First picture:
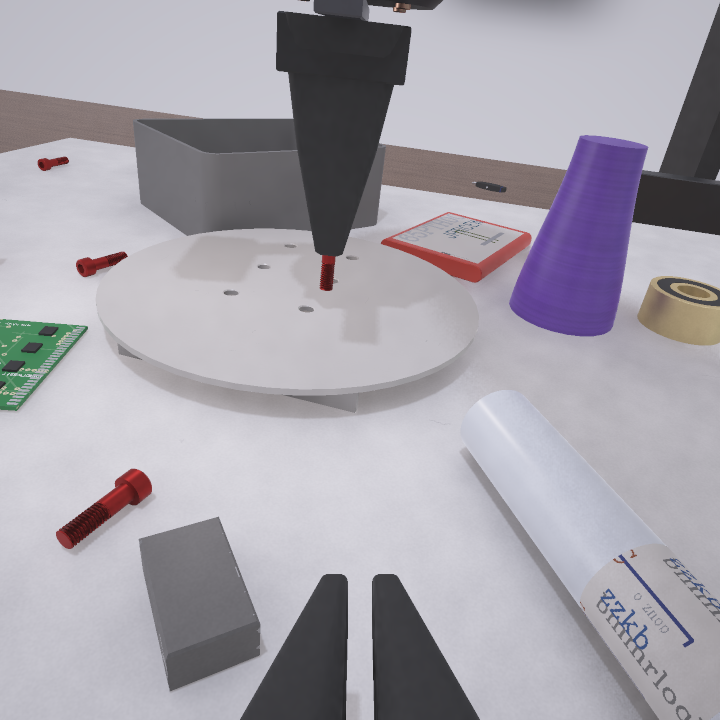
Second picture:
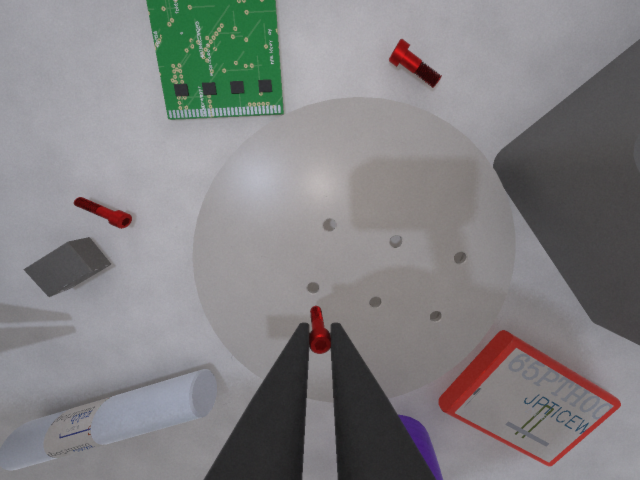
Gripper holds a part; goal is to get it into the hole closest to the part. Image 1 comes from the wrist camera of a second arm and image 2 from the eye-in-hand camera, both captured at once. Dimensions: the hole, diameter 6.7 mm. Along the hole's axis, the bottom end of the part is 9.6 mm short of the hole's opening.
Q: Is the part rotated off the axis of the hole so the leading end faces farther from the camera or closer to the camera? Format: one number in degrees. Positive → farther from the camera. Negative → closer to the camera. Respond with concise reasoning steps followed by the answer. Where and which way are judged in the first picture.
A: Leading end at (326, 289)
10 mm back along its center line: (328, 266)
If it were straight, that would be at (327, 267)
The difference has a component of 0.8 px farther from the camera
At about 0.85 px/mm, that's 0.8 / 0.85 = 0.9 mm
Its back end leans asin(0.9 / 10) = 5° that way, so its leading end points closer to the camera
Final answer: -5

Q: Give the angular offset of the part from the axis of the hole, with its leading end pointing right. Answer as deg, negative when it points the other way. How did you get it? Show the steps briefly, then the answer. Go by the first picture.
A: Leading end at (326, 289)
10 mm back along its center line: (328, 266)
If it were straight, that would be at (327, 267)
The difference has a component of 0.3 px right
At about 2.33 px/mm, that's 0.3 / 2.33 = 0.1 mm
Its back end leans asin(0.1 / 10) = 1° that way, so its leading end points left
Final answer: -1

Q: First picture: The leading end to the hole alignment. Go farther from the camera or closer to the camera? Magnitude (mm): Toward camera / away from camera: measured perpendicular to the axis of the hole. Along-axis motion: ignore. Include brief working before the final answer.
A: The first picture: leading end at (326, 289), hole at (306, 308)
The second picture: leading end at (315, 310), hole at (313, 288)
Let g be the gap along the axis, d the offset away from the first picture's camera, and s the offset to the right in the first picture
s ≈ 7.9 mm
In the first picture it looks 9.1 mm out along the axis: 0.9 g + 0.43 d - 0.01 s = 9.1
In the second picture it looks 2.2 mm across the axis (right is positive): 0.99 d + 0.14 s = 2.2
Solving: g = 9.7 mm, d = 1.1 mm
Final answer: 1.1 mm closer

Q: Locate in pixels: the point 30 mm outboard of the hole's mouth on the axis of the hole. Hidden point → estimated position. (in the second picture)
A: (310, 319)

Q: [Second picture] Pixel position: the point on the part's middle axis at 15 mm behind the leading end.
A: (318, 328)

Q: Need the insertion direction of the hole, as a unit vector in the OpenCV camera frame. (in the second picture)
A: [0.00, -0.23, 0.97]

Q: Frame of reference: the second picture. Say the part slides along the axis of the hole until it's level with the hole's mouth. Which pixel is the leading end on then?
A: (316, 301)

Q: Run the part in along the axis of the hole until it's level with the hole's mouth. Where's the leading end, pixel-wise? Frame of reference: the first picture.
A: (324, 308)

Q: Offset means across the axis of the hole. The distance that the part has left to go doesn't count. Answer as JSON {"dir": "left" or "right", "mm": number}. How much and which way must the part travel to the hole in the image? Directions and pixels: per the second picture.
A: {"dir": "left", "mm": 2.0}

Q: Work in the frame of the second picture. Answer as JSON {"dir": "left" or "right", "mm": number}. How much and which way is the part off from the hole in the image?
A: {"dir": "right", "mm": 2.0}

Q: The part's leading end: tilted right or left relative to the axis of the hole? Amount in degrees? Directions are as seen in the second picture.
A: 6° left

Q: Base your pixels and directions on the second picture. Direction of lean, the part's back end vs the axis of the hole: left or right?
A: Right
